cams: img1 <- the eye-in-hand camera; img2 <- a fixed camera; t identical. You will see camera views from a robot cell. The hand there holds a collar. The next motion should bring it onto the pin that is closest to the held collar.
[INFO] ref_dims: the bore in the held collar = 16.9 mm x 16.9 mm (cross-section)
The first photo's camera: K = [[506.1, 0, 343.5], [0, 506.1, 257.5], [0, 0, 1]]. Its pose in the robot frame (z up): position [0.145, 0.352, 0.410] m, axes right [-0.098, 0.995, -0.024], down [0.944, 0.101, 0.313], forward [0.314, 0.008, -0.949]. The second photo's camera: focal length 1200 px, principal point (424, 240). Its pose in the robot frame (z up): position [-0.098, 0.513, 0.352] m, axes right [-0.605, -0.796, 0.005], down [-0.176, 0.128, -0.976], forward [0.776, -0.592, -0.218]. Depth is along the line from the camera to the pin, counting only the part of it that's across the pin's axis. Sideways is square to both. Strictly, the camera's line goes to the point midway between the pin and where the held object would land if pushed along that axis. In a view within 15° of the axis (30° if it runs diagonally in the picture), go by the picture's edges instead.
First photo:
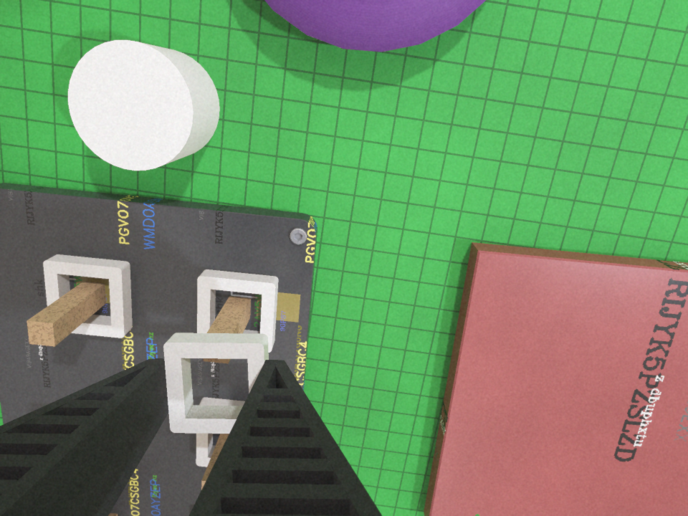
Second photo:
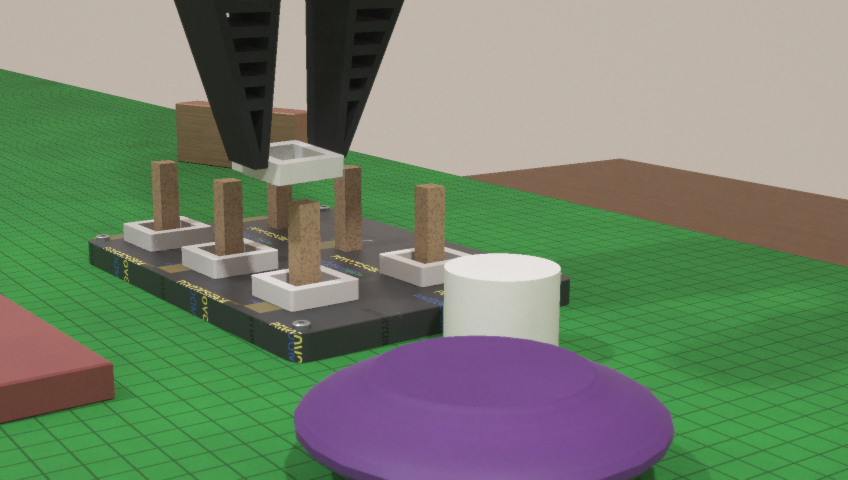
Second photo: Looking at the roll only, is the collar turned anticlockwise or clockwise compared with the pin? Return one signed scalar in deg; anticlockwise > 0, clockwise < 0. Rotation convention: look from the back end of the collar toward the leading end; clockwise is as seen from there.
5

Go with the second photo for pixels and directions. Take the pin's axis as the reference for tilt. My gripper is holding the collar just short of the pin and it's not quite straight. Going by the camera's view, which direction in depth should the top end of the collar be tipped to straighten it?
Away from the camera

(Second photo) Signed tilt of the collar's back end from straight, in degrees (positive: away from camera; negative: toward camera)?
-5°

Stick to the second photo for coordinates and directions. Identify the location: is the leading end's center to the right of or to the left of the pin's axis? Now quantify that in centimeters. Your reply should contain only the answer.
Left, 0.49 cm

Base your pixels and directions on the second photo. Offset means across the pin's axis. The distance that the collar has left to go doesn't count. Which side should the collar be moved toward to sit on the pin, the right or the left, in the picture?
right

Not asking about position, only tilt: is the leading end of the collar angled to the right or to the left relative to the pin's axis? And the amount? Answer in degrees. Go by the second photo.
Left, 3°

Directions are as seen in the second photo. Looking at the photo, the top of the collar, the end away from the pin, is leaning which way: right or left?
right

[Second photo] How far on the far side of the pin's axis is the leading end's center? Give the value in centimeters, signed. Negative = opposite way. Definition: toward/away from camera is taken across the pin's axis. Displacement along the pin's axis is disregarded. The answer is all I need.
-0.02
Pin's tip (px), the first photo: (216, 351)
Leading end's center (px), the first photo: (222, 377)
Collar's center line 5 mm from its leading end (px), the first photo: (217, 385)
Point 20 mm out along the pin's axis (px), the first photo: (194, 390)
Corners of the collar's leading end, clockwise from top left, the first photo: (172, 332), (268, 333), (270, 420), (179, 419)
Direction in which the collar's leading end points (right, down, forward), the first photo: [0.02, -0.22, 0.97]
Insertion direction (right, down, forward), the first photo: [0.02, -0.31, 0.95]
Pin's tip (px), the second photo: (303, 202)
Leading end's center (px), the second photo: (287, 173)
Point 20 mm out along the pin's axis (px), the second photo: (302, 138)
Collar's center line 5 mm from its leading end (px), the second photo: (287, 157)
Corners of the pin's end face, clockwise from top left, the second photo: (287, 201), (307, 199), (319, 202), (299, 205)
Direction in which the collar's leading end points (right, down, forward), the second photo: [-0.06, 0.96, 0.29]
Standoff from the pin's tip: 0.93 cm
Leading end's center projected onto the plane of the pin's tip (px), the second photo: (287, 202)
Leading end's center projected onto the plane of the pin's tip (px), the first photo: (230, 359)
